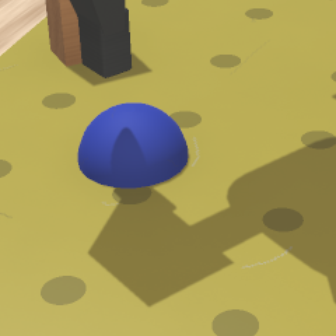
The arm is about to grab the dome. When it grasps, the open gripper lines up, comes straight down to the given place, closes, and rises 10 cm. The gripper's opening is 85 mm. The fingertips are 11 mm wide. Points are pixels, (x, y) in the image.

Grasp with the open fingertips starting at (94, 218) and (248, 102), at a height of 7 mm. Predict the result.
It slips out as the fingers close.
